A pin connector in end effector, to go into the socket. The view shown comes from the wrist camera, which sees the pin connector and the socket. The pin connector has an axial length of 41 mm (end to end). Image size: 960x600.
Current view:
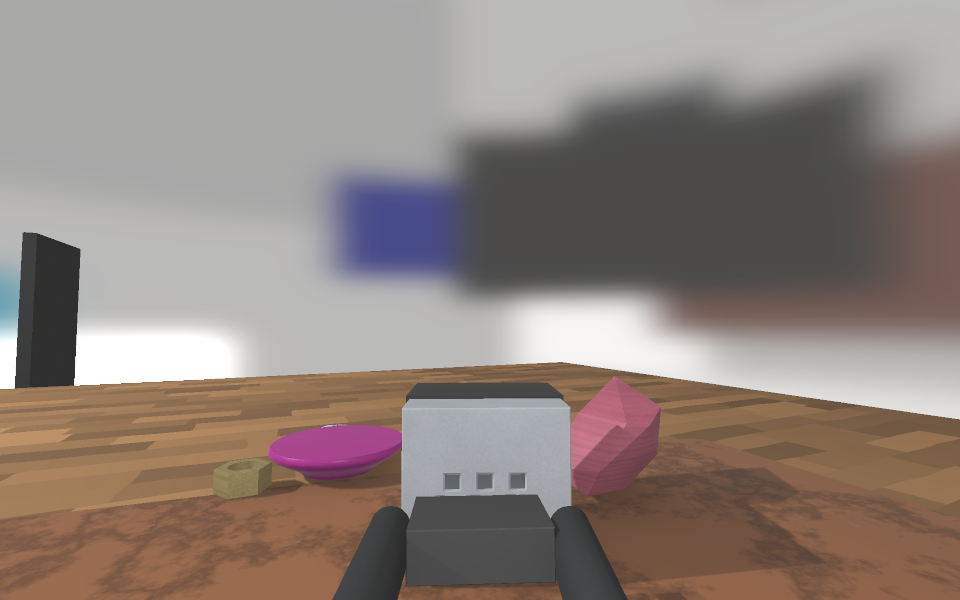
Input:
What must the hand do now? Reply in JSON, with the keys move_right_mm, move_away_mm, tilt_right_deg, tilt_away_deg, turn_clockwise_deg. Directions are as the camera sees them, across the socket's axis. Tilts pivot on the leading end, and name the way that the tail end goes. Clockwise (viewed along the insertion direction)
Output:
{"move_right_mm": 3.8, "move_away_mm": -1.8, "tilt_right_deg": -2, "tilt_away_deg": 4, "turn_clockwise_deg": 0}
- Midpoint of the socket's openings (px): (485, 482)
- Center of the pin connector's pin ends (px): (475, 500)
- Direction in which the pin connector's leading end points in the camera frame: [-0.05, 0.11, 0.99]
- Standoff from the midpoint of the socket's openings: 0.0109 m
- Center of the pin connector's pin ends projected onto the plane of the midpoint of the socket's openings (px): (475, 487)
